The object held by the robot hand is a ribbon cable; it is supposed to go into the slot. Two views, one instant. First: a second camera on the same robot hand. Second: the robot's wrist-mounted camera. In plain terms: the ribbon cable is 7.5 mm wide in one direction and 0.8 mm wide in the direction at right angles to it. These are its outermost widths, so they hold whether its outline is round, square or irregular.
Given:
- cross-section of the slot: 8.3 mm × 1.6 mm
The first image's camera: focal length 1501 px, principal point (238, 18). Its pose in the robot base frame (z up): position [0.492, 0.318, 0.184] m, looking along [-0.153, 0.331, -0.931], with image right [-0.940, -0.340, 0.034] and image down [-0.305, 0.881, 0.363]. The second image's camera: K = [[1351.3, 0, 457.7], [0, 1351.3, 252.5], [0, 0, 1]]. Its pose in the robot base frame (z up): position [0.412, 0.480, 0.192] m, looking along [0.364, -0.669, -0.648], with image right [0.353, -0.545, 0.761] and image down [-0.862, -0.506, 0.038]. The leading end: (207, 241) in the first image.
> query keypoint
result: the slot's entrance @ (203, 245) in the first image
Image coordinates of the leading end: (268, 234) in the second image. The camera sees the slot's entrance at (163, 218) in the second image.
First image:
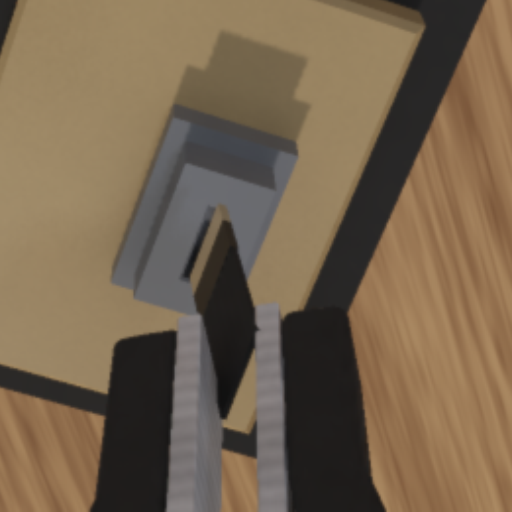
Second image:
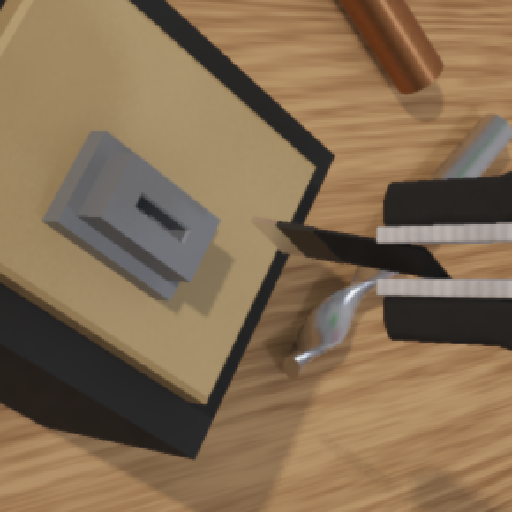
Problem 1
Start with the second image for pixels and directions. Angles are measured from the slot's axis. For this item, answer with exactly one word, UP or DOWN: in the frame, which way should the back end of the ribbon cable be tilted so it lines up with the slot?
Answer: UP
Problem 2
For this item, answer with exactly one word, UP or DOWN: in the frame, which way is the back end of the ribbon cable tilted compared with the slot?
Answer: DOWN
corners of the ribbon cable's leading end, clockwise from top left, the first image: (218, 203), (226, 205), (197, 280), (189, 277)
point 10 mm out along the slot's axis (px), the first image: (205, 299)
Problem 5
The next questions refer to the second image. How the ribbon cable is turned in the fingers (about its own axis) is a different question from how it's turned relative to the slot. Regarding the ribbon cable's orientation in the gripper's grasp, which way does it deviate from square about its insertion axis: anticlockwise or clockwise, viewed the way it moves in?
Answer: Clockwise
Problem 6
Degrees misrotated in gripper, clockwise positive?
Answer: +30.7°
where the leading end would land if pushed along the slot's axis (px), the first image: (206, 180)
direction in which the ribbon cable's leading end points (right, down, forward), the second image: [-0.82, -0.14, 0.55]
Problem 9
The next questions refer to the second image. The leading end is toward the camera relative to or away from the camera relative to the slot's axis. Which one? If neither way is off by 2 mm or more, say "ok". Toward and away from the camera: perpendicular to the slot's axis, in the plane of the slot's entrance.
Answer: away
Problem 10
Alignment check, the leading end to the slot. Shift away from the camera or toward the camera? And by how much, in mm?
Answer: 7.1 mm toward
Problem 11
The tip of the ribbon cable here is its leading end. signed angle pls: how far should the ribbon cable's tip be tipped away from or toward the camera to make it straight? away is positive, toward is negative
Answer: +6.9°
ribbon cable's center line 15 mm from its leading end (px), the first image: (225, 311)
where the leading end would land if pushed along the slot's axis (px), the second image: (207, 232)
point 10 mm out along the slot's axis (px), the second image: (214, 220)
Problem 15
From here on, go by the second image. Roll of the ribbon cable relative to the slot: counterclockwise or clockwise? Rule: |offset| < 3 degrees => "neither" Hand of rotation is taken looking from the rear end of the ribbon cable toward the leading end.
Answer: neither
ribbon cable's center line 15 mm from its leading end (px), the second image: (363, 251)
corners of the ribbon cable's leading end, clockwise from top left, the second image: (253, 216), (285, 247), (282, 252), (251, 221)
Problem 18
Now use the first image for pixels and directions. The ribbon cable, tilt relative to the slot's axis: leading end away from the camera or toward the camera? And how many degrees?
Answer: 7.7 degrees away
